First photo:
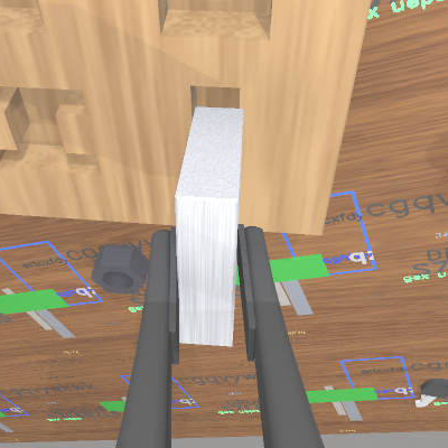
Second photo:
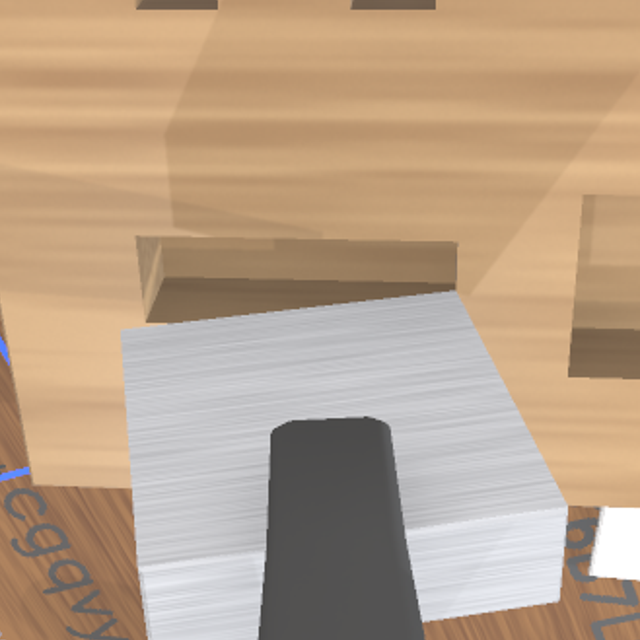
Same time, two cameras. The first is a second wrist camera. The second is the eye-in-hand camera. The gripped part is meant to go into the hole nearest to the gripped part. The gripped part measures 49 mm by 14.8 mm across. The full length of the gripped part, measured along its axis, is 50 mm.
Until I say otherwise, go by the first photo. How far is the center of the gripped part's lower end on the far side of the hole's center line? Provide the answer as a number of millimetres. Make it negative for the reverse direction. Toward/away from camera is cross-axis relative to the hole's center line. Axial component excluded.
-1.3
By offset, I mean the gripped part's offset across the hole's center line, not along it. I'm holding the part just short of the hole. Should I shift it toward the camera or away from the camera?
I should shift it away from the camera.
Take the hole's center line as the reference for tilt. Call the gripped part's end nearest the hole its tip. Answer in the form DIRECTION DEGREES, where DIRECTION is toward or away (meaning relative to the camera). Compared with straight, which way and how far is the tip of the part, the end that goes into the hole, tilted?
away 15
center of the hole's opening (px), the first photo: (215, 143)
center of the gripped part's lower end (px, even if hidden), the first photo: (218, 174)
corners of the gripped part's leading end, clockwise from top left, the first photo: (197, 107), (242, 109), (236, 233), (197, 231)
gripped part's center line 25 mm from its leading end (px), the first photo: (212, 219)
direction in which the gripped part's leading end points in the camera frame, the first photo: [0.09, -0.50, 0.86]
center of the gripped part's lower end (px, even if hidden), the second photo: (292, 350)
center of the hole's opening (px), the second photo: (296, 283)
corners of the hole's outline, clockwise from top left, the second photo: (135, 235), (457, 241), (455, 330), (145, 322)
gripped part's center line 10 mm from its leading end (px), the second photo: (303, 389)
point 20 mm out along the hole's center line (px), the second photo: (280, 352)
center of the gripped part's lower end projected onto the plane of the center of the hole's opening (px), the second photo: (304, 296)
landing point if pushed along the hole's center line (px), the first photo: (222, 141)
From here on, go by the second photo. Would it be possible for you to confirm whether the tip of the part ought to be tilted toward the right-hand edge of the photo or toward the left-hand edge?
It ought to be tilted toward the right-hand edge.
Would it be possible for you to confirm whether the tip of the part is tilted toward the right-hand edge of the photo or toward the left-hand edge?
It is tilted toward the left-hand edge.
